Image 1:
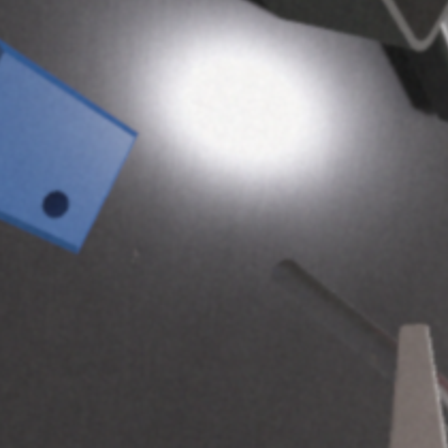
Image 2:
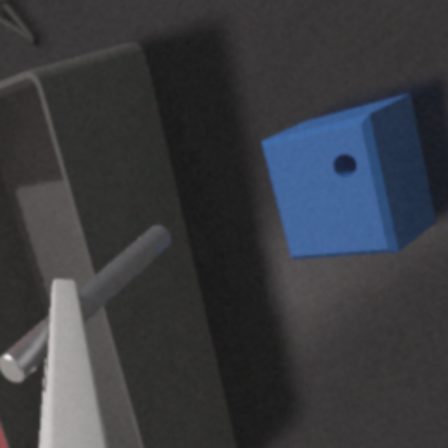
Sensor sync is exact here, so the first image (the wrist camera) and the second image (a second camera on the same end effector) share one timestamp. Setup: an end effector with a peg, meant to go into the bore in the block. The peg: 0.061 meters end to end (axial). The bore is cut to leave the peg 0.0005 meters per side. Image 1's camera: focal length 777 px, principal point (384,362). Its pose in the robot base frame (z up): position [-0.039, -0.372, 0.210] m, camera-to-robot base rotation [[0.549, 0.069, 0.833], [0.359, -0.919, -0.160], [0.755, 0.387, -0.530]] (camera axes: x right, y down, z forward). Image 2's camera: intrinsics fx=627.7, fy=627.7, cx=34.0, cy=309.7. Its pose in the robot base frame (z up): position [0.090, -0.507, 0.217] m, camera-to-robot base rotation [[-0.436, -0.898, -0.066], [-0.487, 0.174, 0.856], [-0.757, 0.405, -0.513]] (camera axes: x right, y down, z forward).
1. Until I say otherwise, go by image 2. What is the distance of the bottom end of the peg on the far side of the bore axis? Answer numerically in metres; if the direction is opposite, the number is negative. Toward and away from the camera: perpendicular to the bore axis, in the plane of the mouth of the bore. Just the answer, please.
0.008
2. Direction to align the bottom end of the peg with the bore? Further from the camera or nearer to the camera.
Nearer
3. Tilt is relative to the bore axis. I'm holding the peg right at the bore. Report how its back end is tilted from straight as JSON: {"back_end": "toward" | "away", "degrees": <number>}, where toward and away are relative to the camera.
{"back_end": "toward", "degrees": 7}
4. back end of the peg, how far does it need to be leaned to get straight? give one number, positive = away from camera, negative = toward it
+7°
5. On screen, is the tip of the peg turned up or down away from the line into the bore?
up
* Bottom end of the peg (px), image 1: (284,272)
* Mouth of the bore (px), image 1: (55,204)
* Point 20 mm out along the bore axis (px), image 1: (100,228)
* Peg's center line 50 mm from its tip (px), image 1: (442,399)
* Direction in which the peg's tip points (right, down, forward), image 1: [-0.61, -0.50, 0.62]
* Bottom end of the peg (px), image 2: (160,236)
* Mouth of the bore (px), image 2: (344,165)
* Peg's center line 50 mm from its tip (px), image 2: (43,340)
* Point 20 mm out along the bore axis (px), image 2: (310,185)
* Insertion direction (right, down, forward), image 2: [0.76, -0.40, 0.51]
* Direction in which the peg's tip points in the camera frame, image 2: [0.61, -0.50, 0.61]
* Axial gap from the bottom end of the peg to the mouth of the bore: 0.073 m
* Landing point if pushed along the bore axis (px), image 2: (311,156)
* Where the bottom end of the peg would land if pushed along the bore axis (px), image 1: (89,179)
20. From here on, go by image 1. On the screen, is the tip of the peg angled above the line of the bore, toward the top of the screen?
Yes
